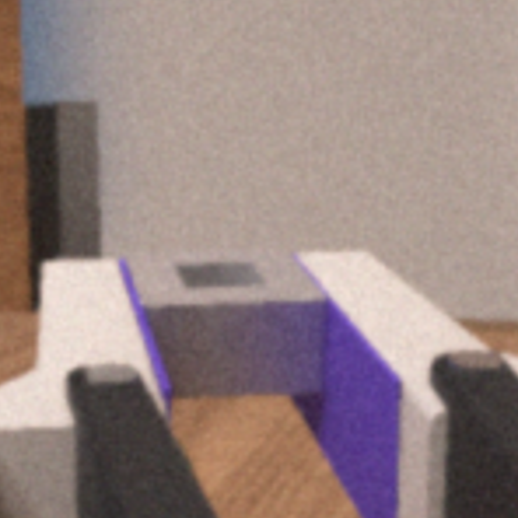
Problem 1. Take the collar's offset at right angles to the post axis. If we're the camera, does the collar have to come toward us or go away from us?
away from us
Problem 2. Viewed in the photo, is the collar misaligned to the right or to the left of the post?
Right
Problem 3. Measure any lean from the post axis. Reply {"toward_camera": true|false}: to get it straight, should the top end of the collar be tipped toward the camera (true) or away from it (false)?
{"toward_camera": false}
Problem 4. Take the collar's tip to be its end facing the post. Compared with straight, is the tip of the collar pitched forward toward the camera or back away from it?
The tip is pitched back away from the camera.
